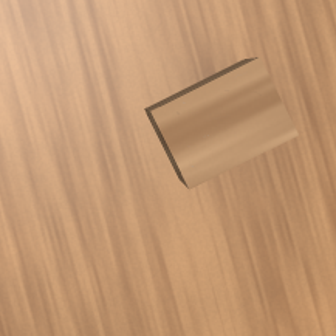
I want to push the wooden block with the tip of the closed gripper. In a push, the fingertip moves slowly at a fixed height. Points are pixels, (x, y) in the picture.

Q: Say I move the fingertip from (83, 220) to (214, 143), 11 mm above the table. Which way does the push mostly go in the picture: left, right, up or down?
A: right

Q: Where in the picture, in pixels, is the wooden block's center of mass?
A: (217, 121)

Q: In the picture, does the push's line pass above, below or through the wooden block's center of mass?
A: Below it

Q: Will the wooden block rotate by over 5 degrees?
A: Yes.
